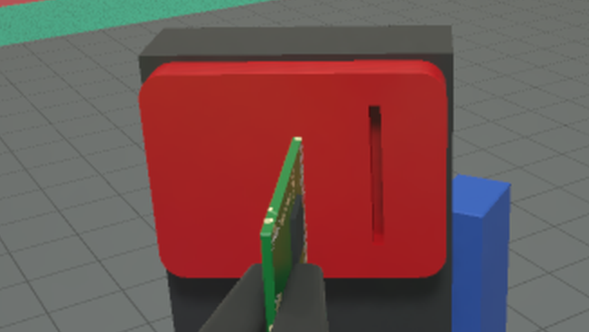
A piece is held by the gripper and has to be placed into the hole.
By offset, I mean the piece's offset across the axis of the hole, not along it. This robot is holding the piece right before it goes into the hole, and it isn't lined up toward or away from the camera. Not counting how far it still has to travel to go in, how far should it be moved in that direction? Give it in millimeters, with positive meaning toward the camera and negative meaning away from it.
-4.9 mm

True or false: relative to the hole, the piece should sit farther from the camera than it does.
True

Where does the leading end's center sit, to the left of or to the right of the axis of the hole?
Left

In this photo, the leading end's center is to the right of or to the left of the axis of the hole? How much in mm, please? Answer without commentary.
Left, 13.4 mm

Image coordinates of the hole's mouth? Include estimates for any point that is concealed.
(376, 177)

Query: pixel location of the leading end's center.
(301, 219)

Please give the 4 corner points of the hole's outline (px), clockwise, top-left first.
(368, 105), (380, 105), (384, 245), (373, 245)

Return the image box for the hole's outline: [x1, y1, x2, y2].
[368, 105, 384, 245]

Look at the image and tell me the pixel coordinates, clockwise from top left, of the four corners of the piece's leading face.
(293, 137), (301, 137), (309, 296), (300, 296)

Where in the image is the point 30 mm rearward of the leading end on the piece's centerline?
(278, 305)

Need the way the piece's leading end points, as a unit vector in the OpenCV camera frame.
[0.03, -0.41, 0.91]

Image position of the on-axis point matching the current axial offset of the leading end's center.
(367, 255)

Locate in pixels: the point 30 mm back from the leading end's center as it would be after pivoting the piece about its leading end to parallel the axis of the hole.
(278, 305)

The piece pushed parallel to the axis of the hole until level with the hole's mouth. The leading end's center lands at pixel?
(320, 146)
